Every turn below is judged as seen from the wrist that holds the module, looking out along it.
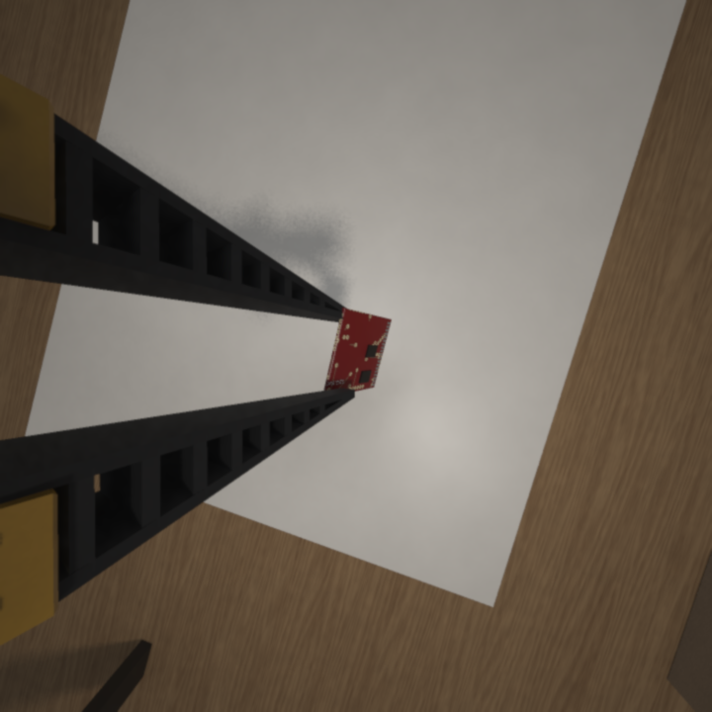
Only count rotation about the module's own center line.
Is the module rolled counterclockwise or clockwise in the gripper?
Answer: Clockwise
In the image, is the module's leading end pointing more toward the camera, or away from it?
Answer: Away
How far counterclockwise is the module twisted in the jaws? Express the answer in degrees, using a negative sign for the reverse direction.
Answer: -16.0
